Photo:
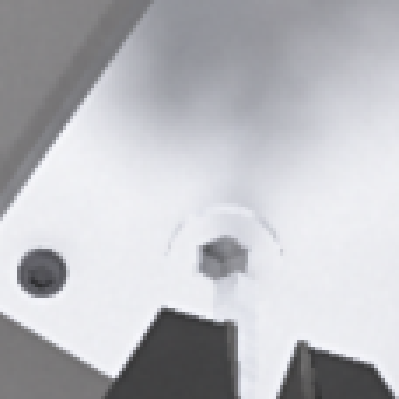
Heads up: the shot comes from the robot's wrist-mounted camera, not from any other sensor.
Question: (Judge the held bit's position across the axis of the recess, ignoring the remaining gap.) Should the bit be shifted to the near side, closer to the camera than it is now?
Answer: Yes
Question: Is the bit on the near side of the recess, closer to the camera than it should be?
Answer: No
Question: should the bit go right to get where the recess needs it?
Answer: no
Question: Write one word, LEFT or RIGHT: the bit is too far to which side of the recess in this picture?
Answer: RIGHT
